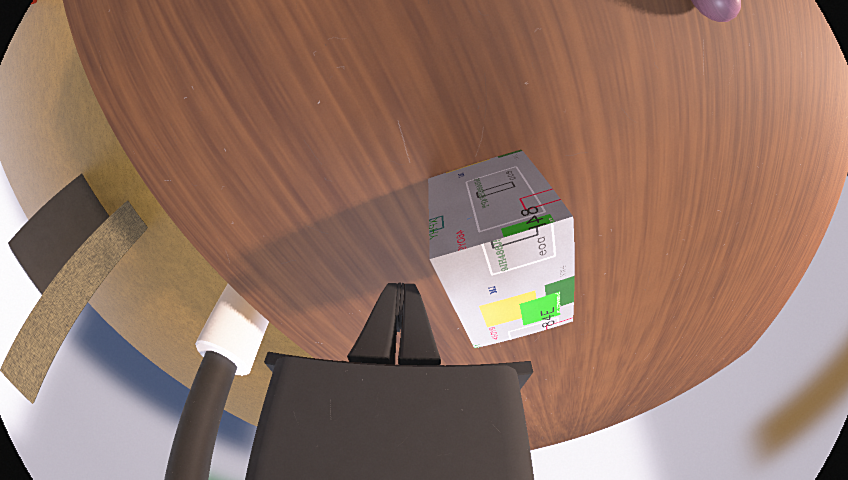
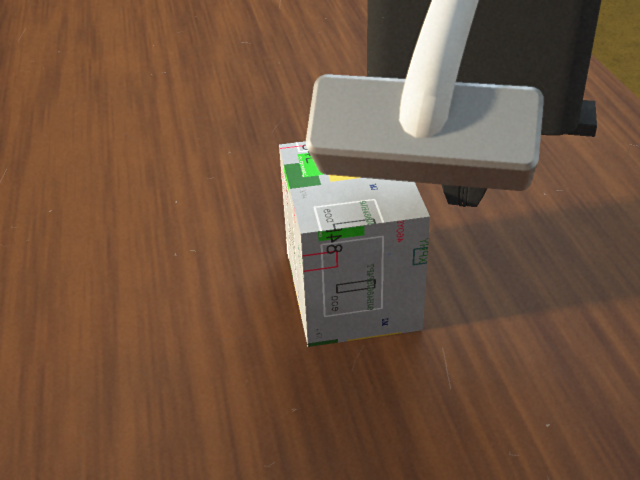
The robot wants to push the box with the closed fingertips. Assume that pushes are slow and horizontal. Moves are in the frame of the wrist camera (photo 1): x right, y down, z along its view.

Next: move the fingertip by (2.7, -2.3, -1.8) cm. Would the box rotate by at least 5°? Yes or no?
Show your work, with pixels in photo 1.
The push goes from (401, 291) to (459, 248).
In photo 1, it goes mostly right.
The center of mass is at (501, 248). Projected to the push's height, it's at (510, 276).
The push's line passes above the center of mass.
Pushing right, above the center of mass, turns it clockwise.
Answer: Yes

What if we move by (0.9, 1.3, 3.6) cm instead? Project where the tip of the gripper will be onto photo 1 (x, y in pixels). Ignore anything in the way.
(420, 302)

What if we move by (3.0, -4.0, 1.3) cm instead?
(458, 216)

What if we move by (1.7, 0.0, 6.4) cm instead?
(431, 276)

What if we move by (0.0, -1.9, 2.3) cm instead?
(404, 253)

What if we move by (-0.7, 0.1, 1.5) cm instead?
(391, 288)

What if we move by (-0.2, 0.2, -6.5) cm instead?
(378, 338)

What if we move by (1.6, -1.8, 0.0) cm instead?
(432, 257)

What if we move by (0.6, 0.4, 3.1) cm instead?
(415, 288)
